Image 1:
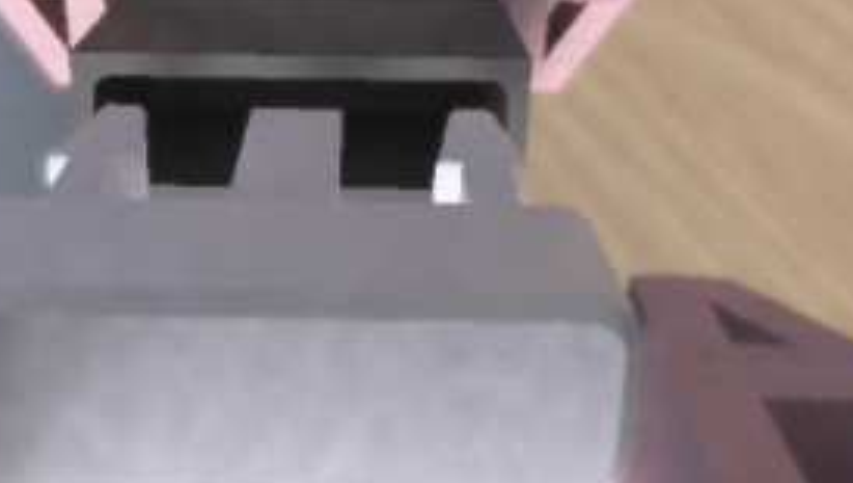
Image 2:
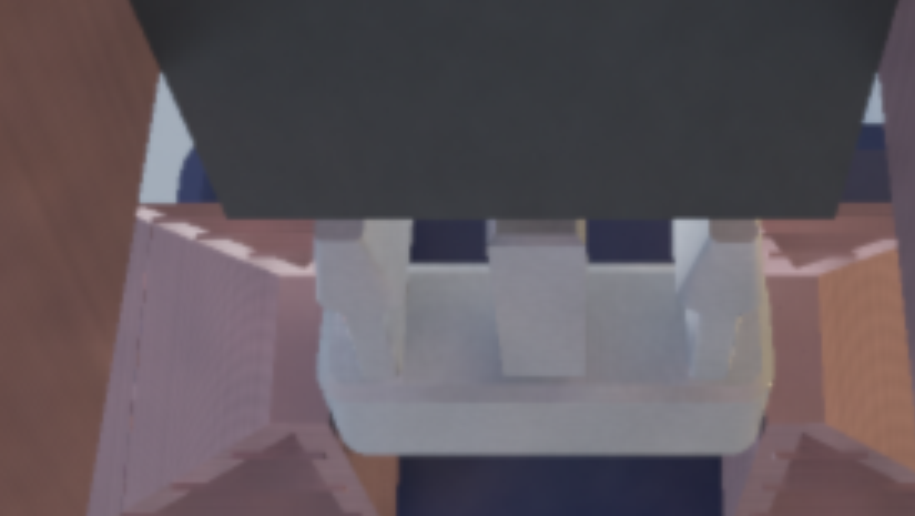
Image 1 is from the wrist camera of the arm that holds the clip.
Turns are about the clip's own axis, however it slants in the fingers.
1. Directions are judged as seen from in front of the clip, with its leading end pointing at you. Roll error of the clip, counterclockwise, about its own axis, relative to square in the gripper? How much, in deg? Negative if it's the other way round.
0

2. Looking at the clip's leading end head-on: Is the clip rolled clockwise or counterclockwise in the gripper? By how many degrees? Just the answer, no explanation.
0 deg

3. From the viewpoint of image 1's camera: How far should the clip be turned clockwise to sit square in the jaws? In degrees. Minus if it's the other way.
0
